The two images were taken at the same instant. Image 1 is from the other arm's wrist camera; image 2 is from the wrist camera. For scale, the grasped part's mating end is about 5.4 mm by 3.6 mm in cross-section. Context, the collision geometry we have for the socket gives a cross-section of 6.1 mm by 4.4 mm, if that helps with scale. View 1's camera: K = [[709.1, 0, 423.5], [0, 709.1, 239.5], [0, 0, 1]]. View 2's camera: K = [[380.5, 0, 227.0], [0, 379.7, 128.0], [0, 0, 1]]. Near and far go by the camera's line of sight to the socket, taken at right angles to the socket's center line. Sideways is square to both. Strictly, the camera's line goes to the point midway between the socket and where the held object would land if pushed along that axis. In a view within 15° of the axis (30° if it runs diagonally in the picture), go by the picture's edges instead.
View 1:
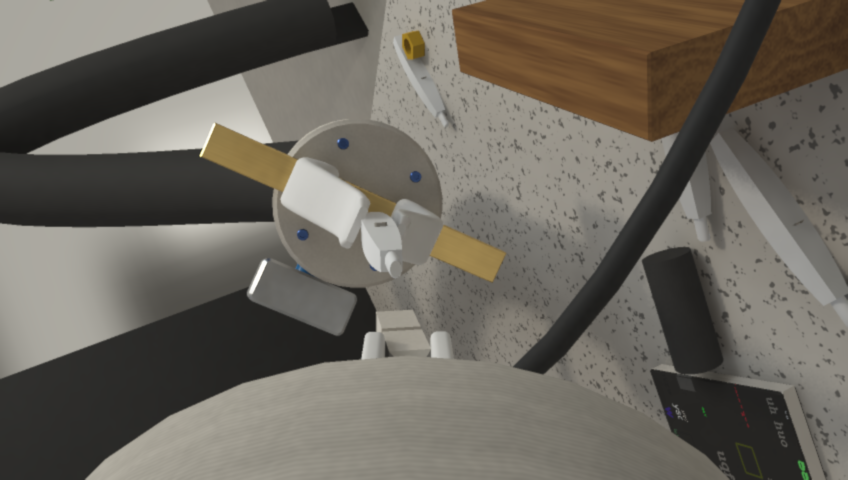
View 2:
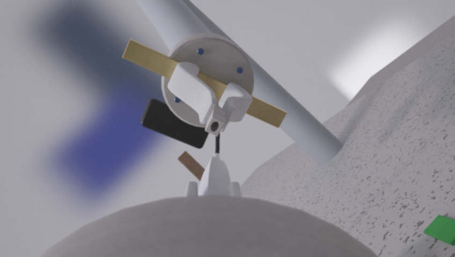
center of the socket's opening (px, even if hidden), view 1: [394, 331]
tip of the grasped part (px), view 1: [395, 269]
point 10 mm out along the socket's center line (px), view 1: [388, 315]
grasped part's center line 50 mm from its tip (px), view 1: [376, 232]
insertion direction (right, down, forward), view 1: [0.17, 0.24, -0.96]
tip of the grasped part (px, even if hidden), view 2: [215, 157]
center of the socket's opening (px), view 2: [214, 126]
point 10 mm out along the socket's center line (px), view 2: [214, 132]
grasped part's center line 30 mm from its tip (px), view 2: [214, 181]
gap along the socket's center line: 30.5 mm
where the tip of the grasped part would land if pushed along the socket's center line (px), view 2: [218, 137]
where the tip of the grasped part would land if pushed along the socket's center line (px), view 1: [414, 308]

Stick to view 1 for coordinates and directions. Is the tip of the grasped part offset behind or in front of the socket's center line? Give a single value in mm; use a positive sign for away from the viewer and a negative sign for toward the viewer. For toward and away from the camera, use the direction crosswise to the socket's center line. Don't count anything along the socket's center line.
-3.0

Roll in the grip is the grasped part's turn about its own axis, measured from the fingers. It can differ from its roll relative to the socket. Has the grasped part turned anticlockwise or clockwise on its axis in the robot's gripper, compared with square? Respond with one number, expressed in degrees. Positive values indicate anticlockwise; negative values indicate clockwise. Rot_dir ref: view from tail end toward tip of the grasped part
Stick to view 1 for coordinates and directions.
-27

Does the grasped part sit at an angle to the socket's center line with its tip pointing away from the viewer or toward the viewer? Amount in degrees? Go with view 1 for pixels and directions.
toward, 2°

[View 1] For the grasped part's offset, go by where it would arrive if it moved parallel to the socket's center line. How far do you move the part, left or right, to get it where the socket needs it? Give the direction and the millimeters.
6.0 mm left

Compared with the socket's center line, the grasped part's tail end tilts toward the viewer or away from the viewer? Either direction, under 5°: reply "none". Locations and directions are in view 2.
none

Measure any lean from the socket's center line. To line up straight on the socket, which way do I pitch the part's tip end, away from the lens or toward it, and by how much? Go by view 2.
Toward the lens, 2°
